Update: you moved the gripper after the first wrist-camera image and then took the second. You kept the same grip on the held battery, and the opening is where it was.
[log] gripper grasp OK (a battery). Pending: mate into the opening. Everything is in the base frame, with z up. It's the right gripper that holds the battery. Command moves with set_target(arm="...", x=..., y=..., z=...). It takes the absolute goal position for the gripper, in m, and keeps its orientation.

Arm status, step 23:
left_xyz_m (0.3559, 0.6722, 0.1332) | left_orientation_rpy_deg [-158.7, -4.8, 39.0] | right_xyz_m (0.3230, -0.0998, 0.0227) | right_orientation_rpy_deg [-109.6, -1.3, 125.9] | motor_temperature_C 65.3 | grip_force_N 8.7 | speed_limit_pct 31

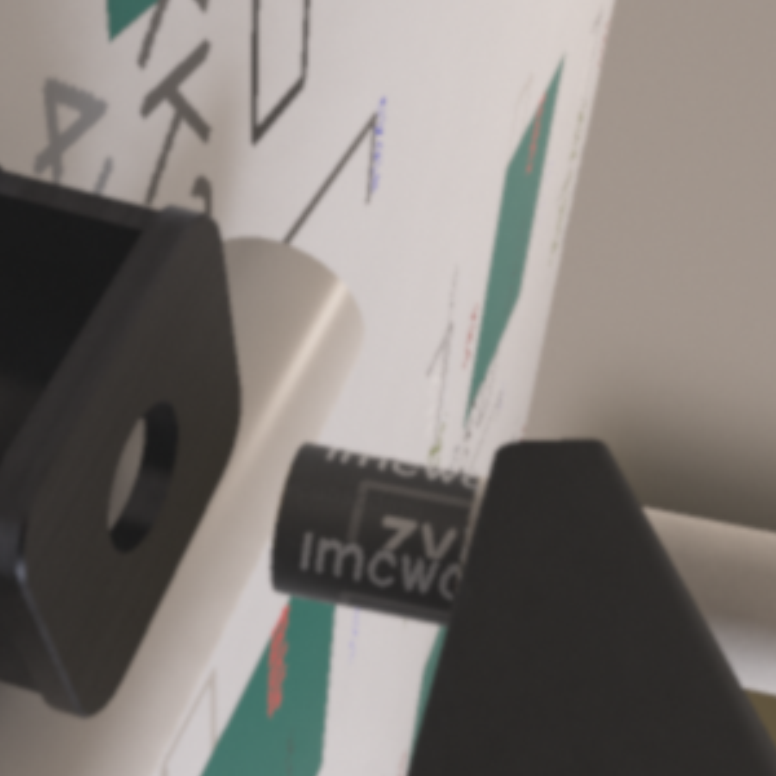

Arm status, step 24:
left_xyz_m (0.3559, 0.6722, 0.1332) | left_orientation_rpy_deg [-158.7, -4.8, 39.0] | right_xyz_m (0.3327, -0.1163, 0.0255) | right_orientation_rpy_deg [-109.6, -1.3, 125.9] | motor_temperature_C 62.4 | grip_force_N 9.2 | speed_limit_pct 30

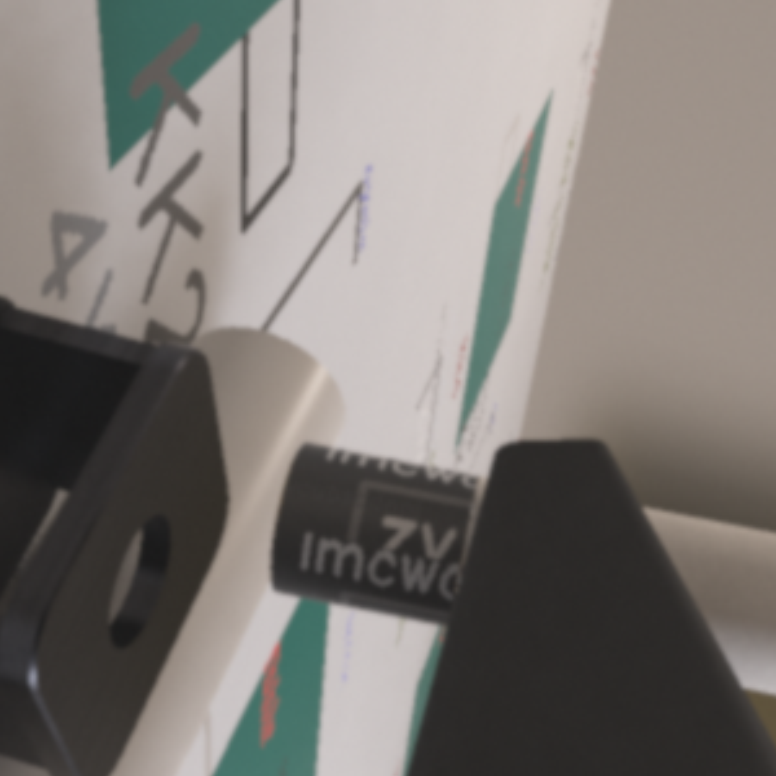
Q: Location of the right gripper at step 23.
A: (0.3230, -0.0998, 0.0227)

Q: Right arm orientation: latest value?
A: [-109.6, -1.3, 125.9]

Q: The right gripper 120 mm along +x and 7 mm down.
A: set_target(arm="right", x=0.4527, y=-0.1163, z=0.0185)
